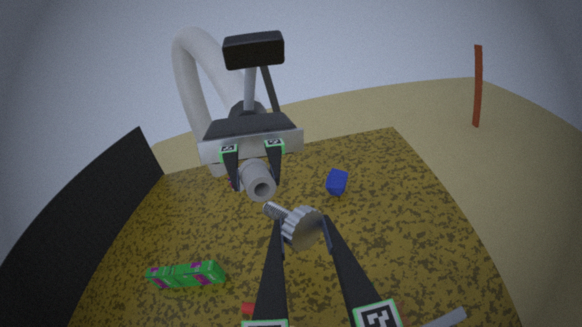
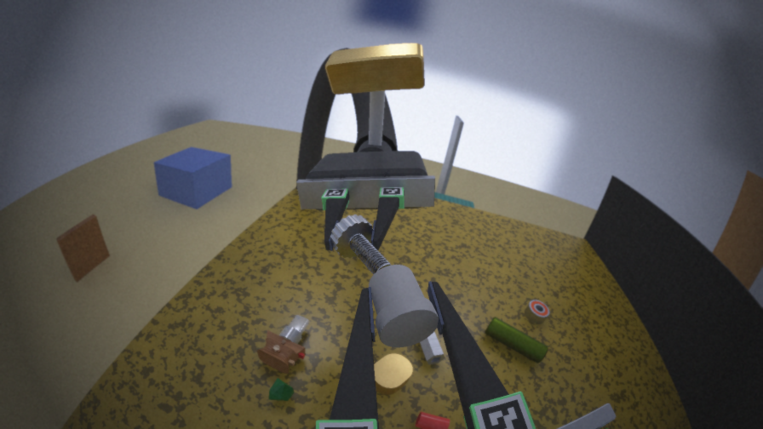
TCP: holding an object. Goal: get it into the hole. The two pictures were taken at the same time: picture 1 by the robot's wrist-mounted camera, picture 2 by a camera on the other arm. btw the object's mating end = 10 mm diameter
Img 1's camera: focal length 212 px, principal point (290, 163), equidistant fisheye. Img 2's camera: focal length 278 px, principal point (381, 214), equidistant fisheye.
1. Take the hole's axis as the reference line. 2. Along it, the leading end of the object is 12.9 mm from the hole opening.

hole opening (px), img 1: (262, 189)
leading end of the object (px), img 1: (268, 207)
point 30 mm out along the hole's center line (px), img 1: (276, 217)
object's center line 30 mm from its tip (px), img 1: (302, 227)
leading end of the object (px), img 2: (384, 272)
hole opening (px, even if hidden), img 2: (391, 281)
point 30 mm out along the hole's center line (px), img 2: (376, 242)
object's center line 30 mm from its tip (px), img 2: (353, 237)
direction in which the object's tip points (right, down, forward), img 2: [0.56, 0.50, -0.66]
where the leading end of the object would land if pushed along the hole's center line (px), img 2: (391, 290)
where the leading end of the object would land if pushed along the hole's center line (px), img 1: (263, 196)
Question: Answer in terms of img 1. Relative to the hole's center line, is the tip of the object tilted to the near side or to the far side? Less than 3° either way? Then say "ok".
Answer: ok
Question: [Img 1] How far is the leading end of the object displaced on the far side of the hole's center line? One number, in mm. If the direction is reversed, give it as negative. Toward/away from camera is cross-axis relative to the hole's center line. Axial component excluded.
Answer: 6
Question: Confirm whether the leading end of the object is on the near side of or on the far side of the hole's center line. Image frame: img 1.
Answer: far side
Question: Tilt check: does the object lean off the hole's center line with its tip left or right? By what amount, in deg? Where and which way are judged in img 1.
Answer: left, 22°
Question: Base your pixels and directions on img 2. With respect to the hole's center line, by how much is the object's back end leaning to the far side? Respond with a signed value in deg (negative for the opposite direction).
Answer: -11
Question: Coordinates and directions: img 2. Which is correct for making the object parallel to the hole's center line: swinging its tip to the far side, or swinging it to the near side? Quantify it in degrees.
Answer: near side, 11°
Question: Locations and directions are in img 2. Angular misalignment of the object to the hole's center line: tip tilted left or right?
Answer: right
